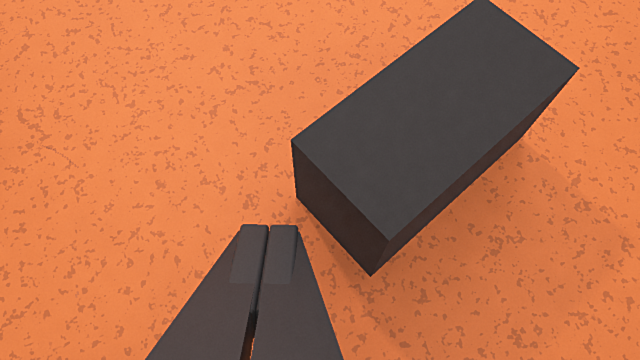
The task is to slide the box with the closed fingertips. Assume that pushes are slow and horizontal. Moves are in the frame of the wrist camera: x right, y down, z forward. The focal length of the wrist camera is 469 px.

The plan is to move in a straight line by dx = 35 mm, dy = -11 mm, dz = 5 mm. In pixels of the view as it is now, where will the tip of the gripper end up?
(399, 194)

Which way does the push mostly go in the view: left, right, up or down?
right

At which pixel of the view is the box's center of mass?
(424, 138)

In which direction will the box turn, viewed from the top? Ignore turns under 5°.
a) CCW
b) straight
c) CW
a

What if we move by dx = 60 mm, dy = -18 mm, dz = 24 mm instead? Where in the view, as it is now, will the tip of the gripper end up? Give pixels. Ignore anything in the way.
(472, 171)

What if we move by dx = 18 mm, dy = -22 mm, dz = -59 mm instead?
(359, 123)
